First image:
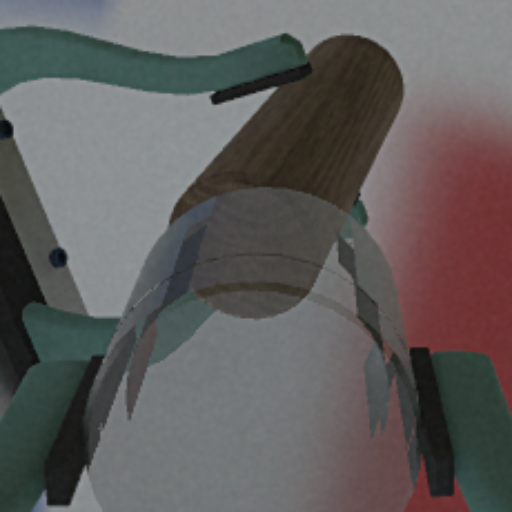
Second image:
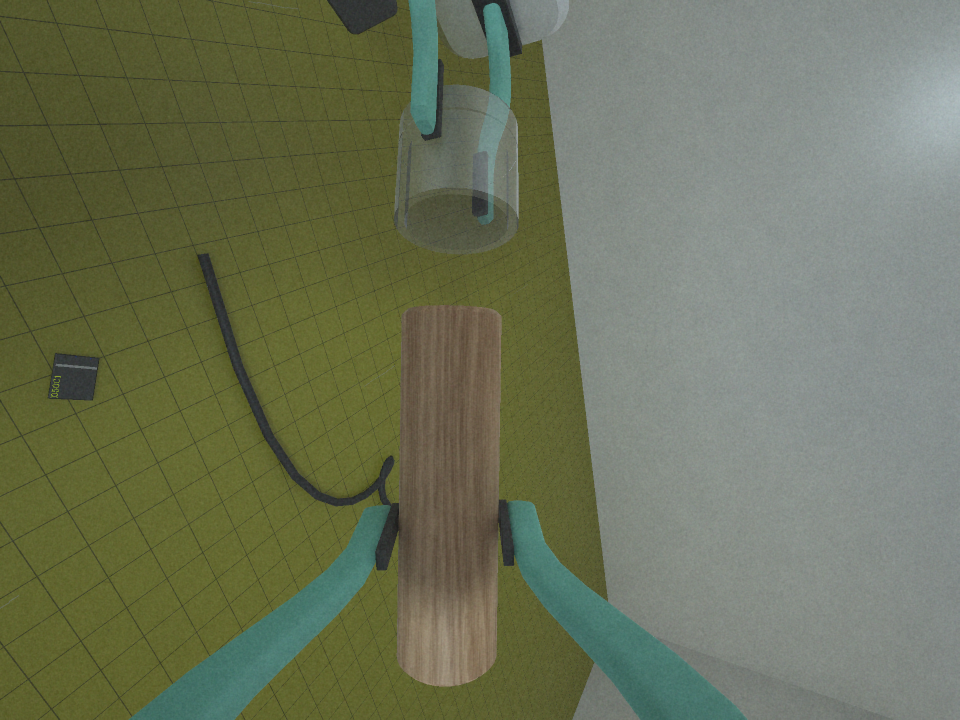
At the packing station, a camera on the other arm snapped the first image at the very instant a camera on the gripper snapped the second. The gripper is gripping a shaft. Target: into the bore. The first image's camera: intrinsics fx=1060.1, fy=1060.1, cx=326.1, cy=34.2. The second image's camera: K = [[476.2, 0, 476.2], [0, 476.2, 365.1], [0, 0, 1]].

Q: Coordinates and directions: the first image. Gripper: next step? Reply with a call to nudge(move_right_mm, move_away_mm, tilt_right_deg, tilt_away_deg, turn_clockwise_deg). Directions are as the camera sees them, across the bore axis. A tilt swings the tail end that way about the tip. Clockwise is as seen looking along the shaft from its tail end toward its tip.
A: nudge(4.6, -2.2, -12, 7, 0)
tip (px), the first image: [240, 250]
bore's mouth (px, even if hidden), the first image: [266, 315]
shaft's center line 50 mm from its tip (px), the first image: [319, 133]
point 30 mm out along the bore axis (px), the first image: [275, 228]
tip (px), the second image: [451, 310]
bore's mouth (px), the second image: [456, 225]
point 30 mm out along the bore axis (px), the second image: [453, 336]
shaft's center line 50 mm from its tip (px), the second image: [448, 524]
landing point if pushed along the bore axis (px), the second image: [454, 214]
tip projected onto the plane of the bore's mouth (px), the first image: [226, 327]
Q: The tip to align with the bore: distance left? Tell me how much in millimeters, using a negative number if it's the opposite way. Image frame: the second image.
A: -0.6
